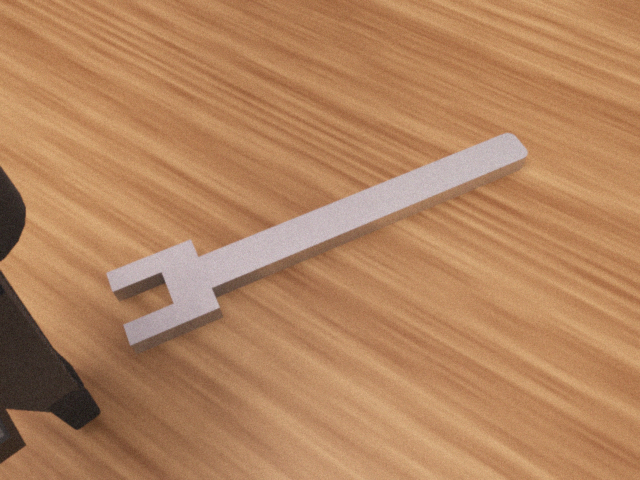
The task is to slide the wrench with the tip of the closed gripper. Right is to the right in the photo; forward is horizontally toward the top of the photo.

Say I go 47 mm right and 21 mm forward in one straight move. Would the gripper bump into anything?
Yes.
